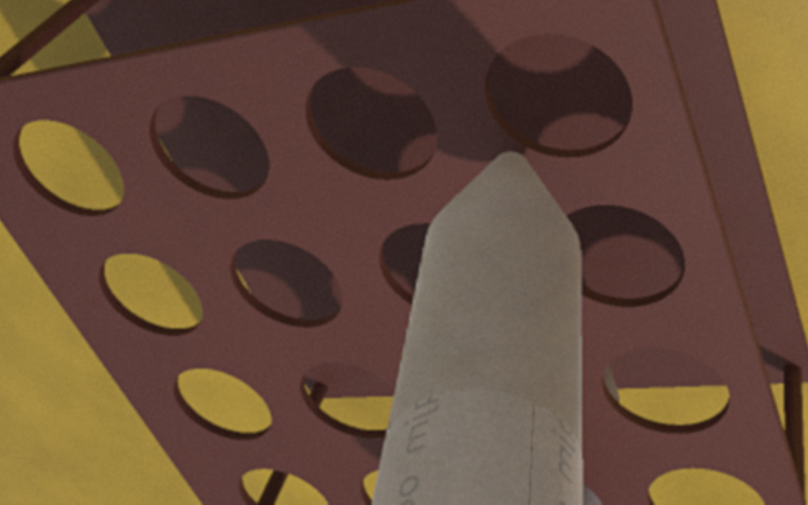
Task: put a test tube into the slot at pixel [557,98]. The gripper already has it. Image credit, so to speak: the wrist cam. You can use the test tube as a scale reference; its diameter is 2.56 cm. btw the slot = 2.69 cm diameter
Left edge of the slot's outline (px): (486, 73)
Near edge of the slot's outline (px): (578, 38)
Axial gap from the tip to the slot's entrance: 3.3 mm
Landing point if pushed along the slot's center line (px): (515, 154)
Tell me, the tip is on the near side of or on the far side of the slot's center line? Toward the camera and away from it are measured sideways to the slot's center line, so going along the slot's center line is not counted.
Far side
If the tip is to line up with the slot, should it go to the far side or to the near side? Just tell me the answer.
Near side
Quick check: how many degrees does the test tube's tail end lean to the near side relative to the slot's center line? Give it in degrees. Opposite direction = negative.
5
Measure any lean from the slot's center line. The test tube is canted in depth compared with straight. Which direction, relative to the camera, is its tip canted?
Away from the camera
